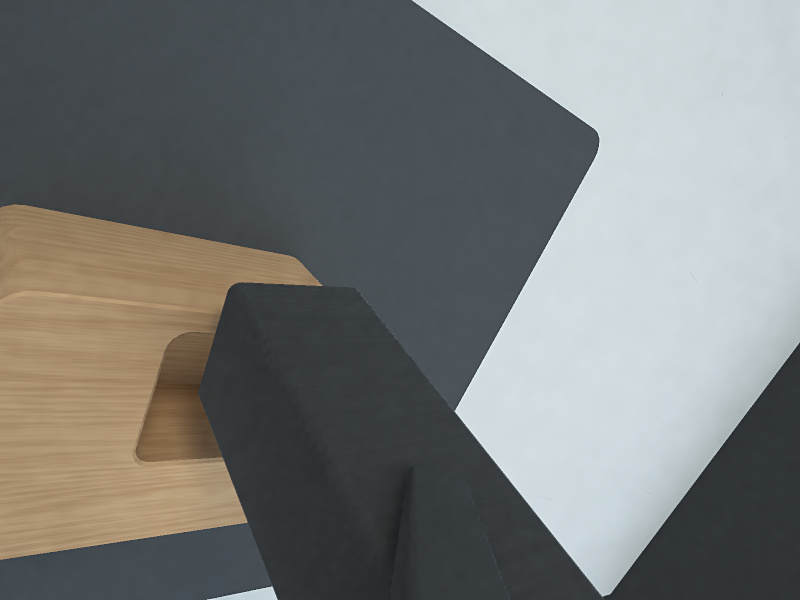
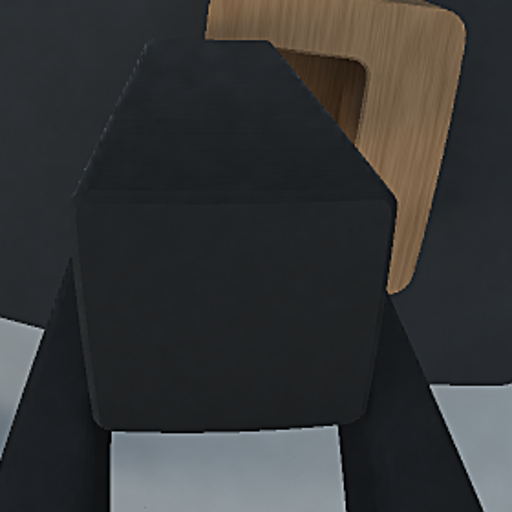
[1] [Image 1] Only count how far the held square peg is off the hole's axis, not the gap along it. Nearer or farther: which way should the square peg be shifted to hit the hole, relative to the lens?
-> Farther

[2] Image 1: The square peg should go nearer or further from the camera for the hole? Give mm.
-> Further, 16.8 mm.

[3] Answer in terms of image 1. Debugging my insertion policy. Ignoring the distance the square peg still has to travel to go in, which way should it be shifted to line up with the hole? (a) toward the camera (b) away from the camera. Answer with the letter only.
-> b

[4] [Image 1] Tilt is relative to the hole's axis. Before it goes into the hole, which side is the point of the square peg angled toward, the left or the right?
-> It's angled toward the right.

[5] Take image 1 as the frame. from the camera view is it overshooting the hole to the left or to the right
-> to the right

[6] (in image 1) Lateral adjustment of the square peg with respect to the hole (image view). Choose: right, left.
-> Left

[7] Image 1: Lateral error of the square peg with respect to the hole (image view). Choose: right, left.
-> Right

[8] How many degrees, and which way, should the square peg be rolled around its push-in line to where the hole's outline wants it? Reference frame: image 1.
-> 6° clockwise.

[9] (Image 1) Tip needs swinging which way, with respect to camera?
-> Away from the camera.
